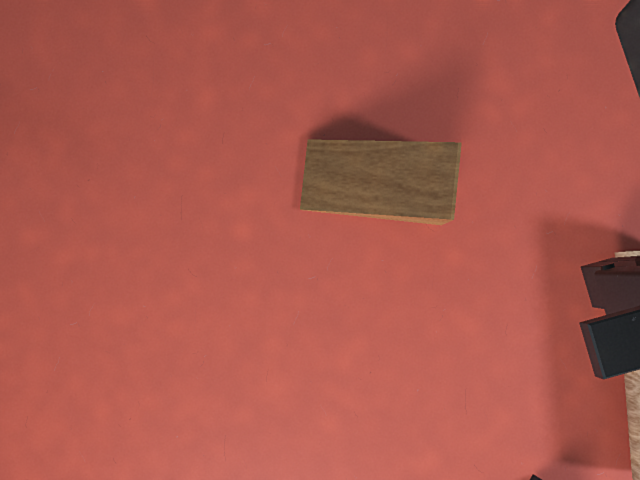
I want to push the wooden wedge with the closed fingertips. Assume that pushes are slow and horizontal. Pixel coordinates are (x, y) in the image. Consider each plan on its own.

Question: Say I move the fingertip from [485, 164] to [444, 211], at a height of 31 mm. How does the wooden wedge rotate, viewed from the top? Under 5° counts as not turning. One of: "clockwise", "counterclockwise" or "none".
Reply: clockwise

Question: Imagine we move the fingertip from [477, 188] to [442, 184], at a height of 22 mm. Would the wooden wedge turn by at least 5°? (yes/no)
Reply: no

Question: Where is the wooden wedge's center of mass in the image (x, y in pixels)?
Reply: [396, 181]
